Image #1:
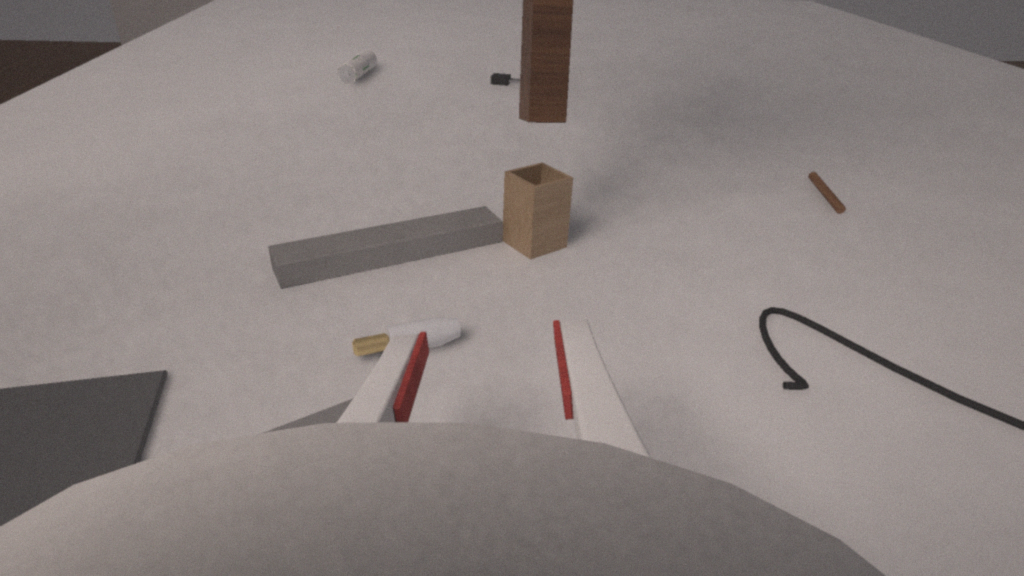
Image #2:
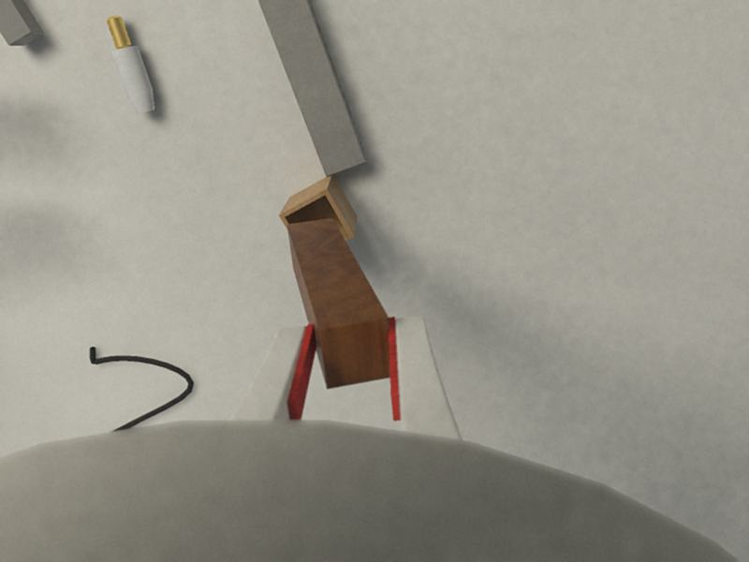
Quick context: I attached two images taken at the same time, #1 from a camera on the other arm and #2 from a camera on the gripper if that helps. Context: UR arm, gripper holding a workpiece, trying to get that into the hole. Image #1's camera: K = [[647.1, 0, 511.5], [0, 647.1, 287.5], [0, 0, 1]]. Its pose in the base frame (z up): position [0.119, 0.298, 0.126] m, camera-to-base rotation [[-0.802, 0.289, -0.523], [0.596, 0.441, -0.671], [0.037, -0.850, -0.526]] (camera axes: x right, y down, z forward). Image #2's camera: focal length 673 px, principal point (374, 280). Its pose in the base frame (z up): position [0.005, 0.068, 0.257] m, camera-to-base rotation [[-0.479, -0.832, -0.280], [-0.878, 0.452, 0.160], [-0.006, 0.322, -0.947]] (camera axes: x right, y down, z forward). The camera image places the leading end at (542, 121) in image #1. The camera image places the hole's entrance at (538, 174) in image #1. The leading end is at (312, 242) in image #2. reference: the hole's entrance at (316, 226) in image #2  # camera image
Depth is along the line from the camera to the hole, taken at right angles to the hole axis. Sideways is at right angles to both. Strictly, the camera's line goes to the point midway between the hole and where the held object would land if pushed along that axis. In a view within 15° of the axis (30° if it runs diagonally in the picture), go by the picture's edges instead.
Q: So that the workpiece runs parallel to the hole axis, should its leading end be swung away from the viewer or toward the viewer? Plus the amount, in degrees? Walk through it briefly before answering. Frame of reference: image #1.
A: If it were straight, the workpiece would be seen about 73° from end-on
It's seen about 85° from end-on
Its back end leans 85 - 73 = 12° away from the viewer, so its leading end points toward the viewer
Final answer: away, 12 degrees
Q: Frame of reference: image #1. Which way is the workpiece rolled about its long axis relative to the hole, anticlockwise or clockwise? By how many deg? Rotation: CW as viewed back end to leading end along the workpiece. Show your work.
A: Across its leading end, its midline runs from (524, 120) to (559, 121)
Matched to the hole, that would run from (527, 121) to (555, 120)
So it's rolled about 23° clockwise
Final answer: clockwise, 23 degrees
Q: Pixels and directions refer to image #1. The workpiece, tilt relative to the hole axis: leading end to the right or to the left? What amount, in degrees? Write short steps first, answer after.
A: Leading end at (542, 121)
30 mm back along its center line: (546, 35)
If it were straight, that would be at (547, 36)
The difference has a component of 1.4 px to the left
At about 2.81 px/mm, that's 1.4 / 2.81 = 0.5 mm
Its back end leans asin(0.5 / 30) = 1° that way, so its leading end points to the right
Final answer: right, 1 degree
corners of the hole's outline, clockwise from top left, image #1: (509, 171), (541, 164), (567, 177), (535, 185)
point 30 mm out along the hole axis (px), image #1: (543, 97)
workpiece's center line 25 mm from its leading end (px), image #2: (322, 268)
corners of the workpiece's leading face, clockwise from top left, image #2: (288, 225), (331, 219), (336, 259), (293, 266)
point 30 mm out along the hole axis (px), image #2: (307, 250)
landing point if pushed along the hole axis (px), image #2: (318, 226)
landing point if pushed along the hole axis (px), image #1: (538, 173)
